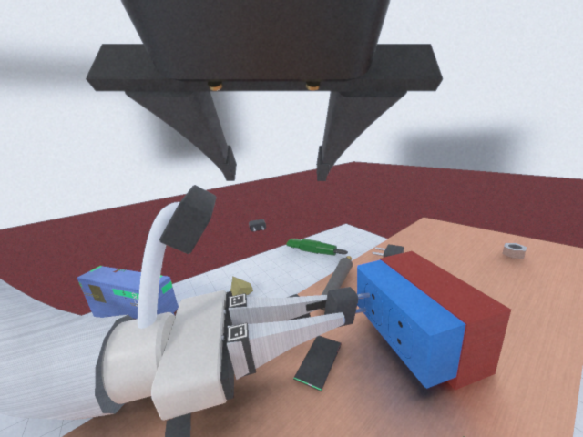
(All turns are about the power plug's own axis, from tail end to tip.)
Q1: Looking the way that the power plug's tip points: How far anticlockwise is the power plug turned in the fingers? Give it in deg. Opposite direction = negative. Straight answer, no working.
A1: -3
